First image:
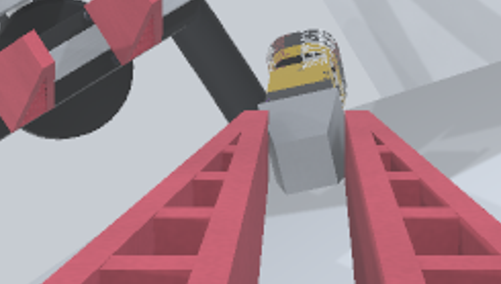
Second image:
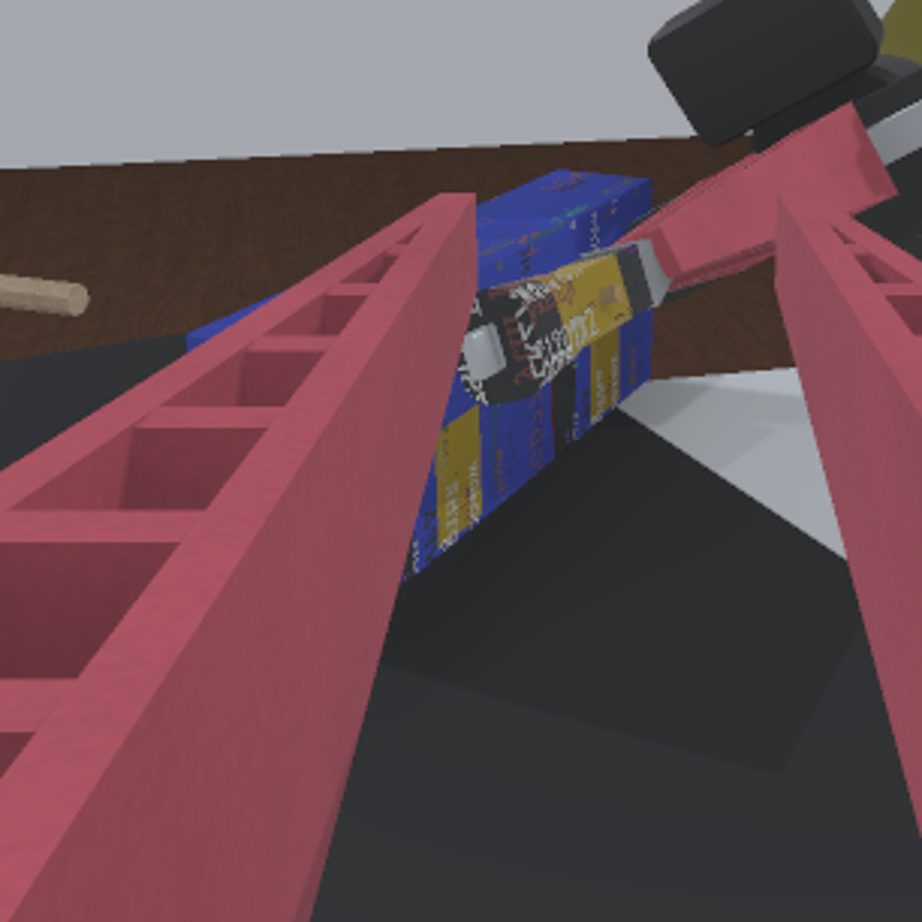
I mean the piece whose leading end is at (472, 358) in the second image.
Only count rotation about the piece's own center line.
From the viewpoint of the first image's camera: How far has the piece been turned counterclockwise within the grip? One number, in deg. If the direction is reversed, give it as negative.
+12.5

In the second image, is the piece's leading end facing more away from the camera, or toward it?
toward
